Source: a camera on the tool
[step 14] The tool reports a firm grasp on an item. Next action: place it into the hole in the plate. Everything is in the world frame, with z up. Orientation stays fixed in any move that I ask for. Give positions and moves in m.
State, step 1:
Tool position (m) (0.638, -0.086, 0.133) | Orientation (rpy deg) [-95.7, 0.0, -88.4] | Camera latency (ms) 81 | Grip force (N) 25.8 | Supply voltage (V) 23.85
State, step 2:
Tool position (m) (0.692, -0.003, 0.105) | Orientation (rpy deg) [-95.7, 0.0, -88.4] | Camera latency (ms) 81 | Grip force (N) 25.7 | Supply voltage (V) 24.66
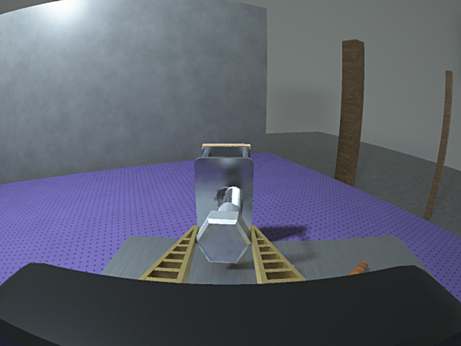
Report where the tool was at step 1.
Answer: (0.638, -0.086, 0.133)
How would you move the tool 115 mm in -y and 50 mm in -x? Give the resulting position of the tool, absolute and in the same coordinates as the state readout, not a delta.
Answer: (0.642, -0.118, 0.105)
